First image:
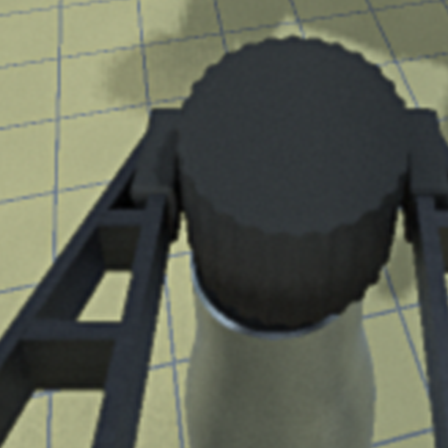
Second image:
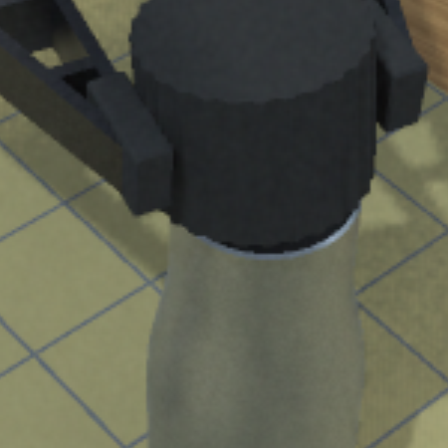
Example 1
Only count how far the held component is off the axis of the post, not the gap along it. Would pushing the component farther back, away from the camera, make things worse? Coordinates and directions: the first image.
Yes

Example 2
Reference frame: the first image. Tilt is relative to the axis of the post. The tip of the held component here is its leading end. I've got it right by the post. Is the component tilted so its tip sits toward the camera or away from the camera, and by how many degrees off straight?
Tip away from the camera, 7°

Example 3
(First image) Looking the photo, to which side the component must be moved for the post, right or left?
Left
